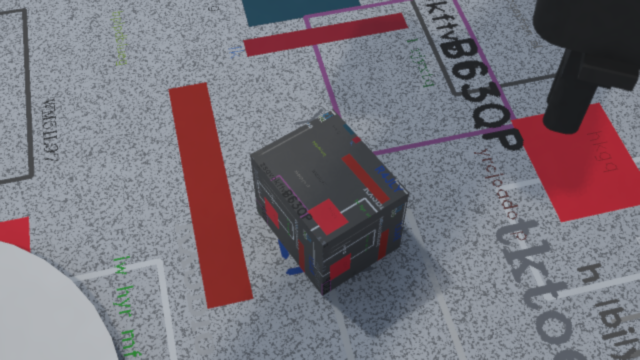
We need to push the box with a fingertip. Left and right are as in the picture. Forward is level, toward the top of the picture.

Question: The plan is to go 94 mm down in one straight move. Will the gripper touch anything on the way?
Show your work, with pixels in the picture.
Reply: Path of the gripper's tip: (562, 114) to (511, 238)
Height above the table: 163 mm to 69 mm
Nothing is in the way.
Answer: No
